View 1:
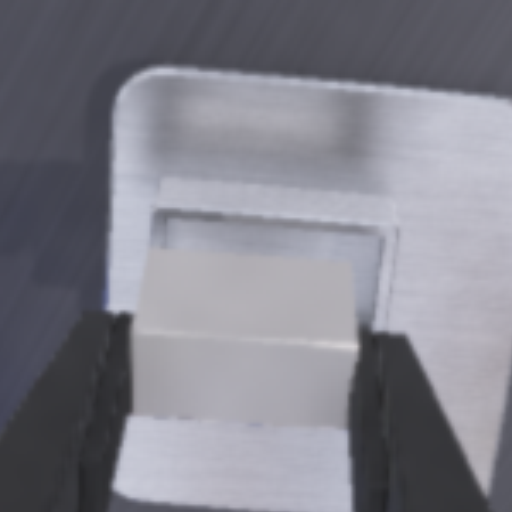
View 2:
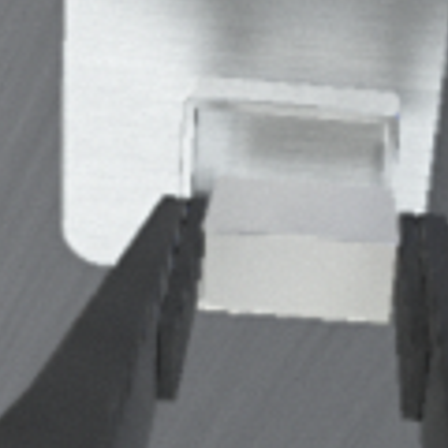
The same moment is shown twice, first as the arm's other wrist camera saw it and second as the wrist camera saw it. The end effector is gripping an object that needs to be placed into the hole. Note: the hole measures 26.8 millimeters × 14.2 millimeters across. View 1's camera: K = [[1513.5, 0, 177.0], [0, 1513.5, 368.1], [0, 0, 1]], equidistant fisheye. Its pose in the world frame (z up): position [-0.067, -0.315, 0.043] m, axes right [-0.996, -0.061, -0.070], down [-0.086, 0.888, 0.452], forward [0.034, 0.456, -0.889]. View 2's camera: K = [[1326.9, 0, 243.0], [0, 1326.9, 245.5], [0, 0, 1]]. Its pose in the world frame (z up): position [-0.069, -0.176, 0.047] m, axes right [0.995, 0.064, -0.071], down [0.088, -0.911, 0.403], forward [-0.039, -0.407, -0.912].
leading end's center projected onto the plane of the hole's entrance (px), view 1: (249, 255)
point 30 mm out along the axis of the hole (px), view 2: (277, 251)
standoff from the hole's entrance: 0.0115 m
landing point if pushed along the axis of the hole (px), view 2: (305, 186)
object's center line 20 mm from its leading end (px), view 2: (297, 276)
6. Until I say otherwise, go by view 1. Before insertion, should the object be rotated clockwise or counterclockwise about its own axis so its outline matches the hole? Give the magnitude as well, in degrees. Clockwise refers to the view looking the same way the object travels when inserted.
clockwise, 1 deg
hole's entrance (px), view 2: (287, 164)
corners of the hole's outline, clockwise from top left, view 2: (194, 108), (389, 124), (378, 219), (189, 203)
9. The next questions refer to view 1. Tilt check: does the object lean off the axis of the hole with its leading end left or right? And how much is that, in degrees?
0 deg
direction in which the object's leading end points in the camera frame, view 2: [0.07, -0.36, 0.93]
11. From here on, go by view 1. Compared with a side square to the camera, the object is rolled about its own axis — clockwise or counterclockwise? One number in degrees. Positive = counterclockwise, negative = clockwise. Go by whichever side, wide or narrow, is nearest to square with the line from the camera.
-1
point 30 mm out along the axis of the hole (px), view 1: (265, 395)
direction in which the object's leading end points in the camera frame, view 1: [0.07, -0.49, 0.87]
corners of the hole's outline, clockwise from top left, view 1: (164, 217), (385, 236), (371, 341), (158, 323)
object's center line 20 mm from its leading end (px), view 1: (241, 380)
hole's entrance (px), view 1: (270, 280)
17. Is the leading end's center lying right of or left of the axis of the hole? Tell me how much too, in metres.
left, 0.0027 m
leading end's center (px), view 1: (247, 294)
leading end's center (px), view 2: (302, 218)
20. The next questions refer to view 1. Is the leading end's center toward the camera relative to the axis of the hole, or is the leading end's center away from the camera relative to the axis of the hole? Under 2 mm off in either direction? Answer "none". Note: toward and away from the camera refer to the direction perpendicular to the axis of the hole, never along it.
toward
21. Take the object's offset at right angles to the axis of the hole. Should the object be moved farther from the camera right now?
Yes
